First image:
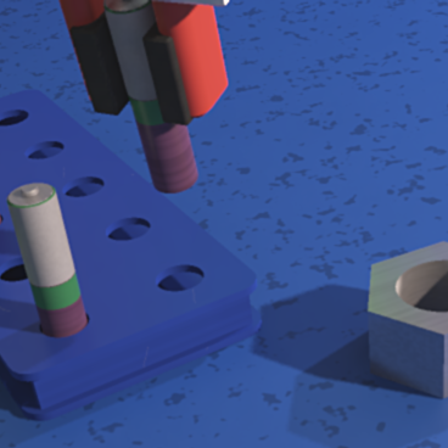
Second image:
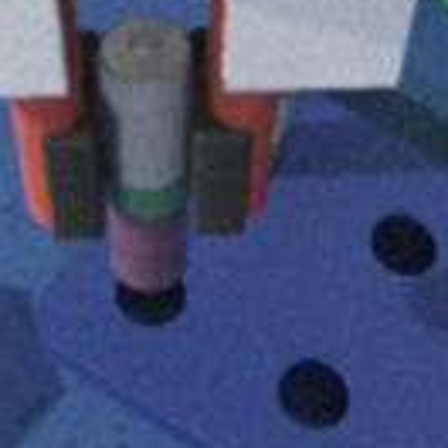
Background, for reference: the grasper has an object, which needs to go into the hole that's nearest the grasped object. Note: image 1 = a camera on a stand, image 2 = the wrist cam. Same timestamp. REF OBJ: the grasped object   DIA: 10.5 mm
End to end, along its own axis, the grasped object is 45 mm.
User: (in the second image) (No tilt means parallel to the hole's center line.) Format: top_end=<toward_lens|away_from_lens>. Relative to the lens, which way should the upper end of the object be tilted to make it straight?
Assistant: top_end=toward_lens

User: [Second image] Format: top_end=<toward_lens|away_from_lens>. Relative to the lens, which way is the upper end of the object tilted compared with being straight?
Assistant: top_end=away_from_lens

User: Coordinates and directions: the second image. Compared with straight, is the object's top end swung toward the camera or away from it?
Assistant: The top end is swung away from the camera.

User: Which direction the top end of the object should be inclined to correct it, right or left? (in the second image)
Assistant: It should be inclined to the right.

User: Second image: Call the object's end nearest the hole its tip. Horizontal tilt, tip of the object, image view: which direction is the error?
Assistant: Right

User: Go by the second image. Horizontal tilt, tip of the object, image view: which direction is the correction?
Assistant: Left

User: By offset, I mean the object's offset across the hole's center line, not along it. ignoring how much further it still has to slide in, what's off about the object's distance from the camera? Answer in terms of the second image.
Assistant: it's too close
